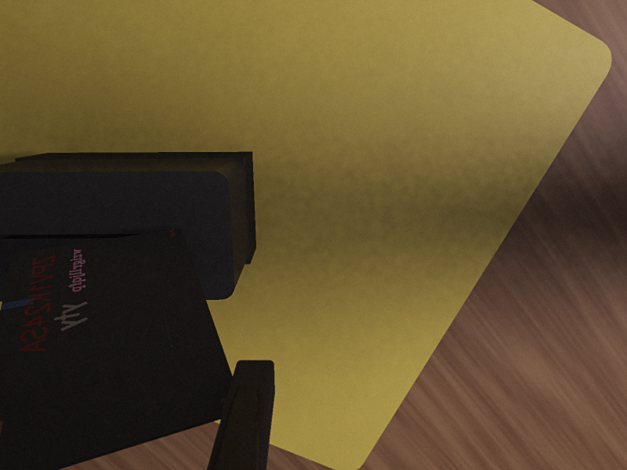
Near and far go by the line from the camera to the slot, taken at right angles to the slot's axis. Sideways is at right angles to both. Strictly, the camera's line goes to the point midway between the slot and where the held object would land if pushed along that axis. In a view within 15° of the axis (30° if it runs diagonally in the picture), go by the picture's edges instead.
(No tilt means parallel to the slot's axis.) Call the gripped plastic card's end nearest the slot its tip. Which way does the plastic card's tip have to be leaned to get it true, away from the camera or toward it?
Toward
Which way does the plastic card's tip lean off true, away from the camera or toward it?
Away
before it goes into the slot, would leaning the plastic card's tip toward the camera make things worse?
no
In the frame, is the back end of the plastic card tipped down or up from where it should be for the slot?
down
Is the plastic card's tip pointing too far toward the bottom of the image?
No
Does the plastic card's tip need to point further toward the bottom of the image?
Yes
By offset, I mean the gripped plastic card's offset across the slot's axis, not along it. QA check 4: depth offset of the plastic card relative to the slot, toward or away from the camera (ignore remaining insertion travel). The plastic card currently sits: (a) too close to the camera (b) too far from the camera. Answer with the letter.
a
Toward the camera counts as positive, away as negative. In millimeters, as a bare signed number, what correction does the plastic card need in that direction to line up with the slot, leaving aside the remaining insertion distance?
-17.3
